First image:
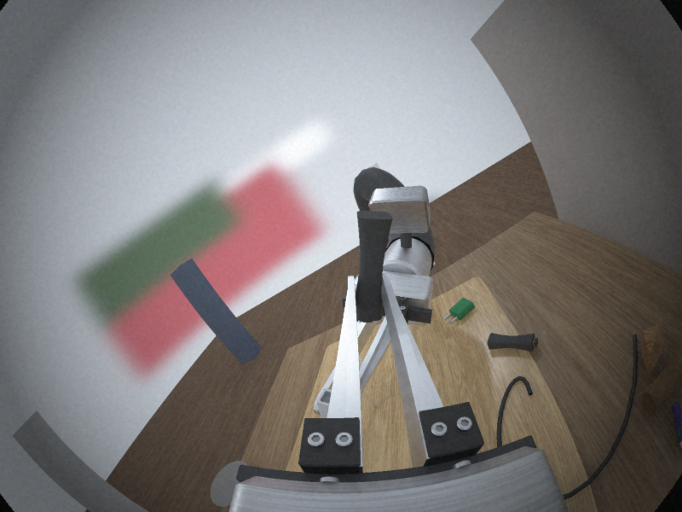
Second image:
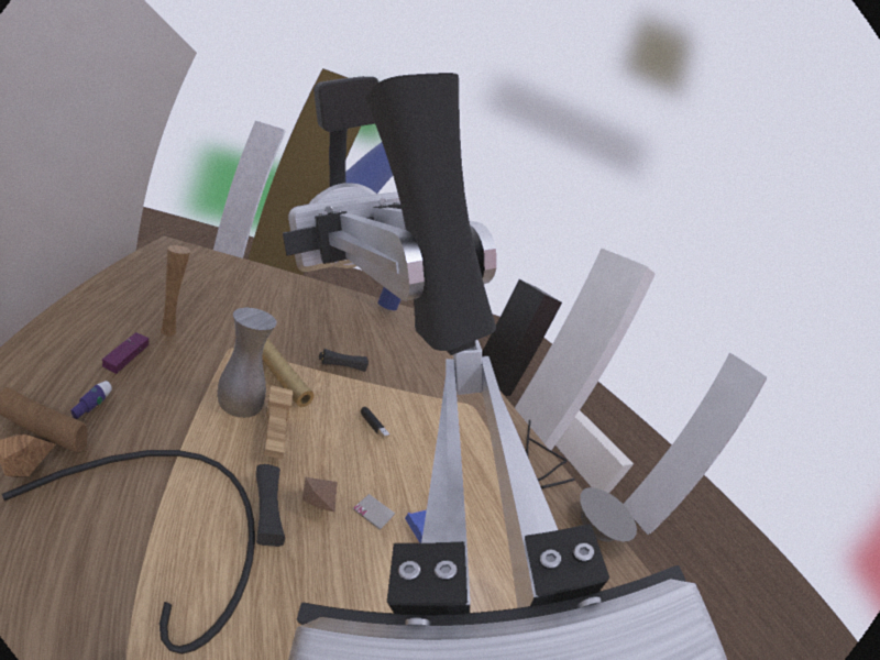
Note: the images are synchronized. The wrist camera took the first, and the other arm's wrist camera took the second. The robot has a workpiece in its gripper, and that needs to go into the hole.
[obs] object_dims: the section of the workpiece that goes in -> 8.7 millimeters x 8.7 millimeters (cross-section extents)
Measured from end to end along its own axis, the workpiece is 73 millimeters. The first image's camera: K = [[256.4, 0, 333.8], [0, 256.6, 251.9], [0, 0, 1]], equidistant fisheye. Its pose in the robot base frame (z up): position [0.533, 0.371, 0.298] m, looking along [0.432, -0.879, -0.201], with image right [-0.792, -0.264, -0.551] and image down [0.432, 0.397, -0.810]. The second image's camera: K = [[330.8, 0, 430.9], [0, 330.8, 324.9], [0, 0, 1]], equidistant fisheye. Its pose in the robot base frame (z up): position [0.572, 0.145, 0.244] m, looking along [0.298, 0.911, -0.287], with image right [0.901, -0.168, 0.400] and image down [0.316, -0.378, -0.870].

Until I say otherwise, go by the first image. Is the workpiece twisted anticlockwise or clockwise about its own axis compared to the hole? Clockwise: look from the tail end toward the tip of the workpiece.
Anticlockwise
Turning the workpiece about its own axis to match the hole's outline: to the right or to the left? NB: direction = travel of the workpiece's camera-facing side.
Left
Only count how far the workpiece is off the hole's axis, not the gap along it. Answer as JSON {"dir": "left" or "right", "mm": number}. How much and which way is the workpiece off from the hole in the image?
{"dir": "right", "mm": 29.7}
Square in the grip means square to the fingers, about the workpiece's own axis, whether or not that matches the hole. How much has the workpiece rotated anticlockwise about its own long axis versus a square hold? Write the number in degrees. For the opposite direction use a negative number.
0.1
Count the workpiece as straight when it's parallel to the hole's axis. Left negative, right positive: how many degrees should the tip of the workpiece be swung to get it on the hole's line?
6.6°
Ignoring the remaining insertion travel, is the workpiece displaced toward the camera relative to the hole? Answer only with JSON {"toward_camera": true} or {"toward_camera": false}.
{"toward_camera": false}
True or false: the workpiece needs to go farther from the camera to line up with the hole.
False
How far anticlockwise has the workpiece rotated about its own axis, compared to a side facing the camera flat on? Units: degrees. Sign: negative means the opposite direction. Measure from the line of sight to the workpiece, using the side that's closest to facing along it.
7.1
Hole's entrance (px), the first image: (329, 397)
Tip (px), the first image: (366, 318)
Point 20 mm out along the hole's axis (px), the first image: (325, 378)
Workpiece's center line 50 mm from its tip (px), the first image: (371, 252)
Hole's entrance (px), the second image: (466, 346)
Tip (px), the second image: (457, 345)
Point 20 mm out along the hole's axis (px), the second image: (465, 307)
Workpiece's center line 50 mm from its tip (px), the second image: (427, 173)
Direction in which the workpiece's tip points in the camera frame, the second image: [0.18, 0.87, 0.45]
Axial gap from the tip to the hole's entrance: 27.8 mm
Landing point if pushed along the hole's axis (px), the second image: (460, 416)
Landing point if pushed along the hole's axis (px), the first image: (367, 347)
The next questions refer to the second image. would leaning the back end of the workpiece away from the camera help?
yes
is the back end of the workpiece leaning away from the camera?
no
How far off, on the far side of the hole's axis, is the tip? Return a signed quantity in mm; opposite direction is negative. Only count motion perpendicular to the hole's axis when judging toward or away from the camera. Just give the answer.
-52.8
